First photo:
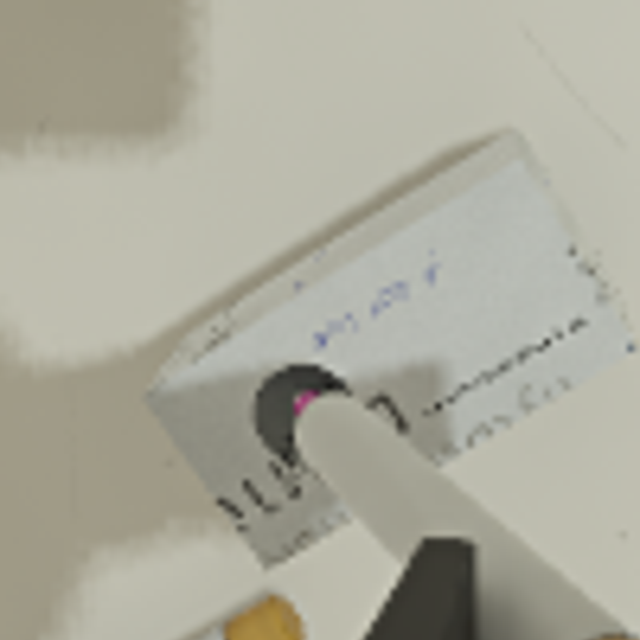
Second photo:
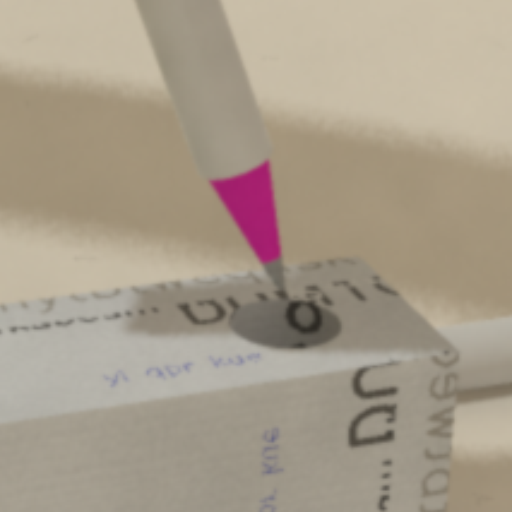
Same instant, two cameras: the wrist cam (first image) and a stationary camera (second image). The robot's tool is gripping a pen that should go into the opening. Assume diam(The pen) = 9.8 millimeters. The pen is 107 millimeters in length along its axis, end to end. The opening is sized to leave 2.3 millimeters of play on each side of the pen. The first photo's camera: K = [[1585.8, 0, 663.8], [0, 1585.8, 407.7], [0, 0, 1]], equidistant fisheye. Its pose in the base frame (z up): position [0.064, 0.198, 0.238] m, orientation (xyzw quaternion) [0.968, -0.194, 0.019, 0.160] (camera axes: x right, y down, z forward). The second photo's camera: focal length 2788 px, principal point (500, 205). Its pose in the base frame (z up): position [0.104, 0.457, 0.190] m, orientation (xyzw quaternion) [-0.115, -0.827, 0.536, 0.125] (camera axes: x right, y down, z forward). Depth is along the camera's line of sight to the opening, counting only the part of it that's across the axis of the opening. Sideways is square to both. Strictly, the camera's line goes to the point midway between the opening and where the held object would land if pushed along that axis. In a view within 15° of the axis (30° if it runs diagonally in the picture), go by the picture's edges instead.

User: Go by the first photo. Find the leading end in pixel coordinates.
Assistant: (298, 396)
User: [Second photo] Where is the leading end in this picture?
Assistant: (281, 288)
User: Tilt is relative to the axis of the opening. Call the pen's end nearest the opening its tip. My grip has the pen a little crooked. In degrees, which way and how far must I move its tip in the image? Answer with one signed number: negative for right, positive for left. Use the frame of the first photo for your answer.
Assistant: -18°
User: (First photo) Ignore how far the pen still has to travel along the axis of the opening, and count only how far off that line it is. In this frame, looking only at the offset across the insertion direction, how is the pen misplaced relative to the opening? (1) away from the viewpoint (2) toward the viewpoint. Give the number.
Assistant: 2
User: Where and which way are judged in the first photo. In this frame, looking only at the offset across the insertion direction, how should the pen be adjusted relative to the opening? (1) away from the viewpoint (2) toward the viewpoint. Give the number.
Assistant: 1
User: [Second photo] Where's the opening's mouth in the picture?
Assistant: (285, 323)
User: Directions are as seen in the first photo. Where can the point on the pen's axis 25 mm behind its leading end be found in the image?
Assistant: (349, 447)
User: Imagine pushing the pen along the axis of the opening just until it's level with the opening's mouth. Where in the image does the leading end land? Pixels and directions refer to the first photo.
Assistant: (304, 381)
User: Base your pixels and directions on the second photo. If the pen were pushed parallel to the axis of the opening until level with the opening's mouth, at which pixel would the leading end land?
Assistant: (278, 339)
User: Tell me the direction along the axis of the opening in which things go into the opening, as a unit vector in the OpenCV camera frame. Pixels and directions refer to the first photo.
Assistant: [-0.10, -0.30, 0.95]
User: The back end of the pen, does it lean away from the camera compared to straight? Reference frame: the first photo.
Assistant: No
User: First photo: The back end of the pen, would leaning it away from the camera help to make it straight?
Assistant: Yes
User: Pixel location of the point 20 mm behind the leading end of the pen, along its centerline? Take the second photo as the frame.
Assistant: (231, 147)
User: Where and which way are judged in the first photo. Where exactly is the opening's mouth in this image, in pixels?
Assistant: (304, 415)
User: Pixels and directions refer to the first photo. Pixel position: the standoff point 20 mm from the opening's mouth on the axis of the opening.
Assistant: (286, 464)
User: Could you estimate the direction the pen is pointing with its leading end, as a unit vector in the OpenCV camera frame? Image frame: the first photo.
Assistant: [-0.45, -0.24, 0.86]
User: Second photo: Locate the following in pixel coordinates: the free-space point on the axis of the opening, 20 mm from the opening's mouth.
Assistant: (293, 180)
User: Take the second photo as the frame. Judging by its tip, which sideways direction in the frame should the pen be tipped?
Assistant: Left
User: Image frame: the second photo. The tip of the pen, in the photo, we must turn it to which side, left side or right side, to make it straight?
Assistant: left
